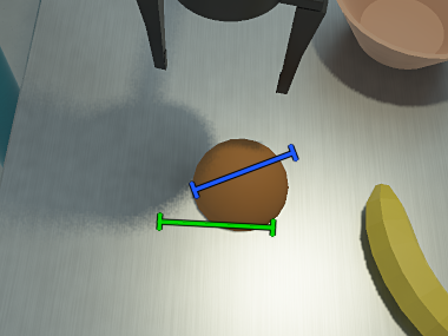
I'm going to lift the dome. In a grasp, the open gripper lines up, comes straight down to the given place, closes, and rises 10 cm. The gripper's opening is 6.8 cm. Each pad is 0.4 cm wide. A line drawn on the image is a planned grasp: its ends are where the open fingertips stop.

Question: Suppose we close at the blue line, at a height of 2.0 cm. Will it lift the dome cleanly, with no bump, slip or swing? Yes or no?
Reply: No
